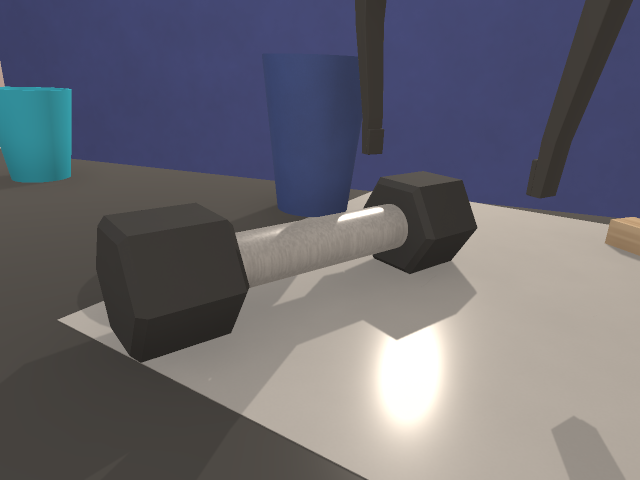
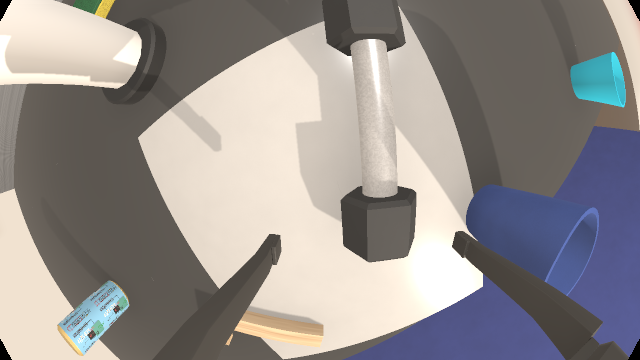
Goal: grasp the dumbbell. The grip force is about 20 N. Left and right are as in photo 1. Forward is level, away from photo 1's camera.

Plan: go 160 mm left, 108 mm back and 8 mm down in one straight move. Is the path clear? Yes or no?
Yes
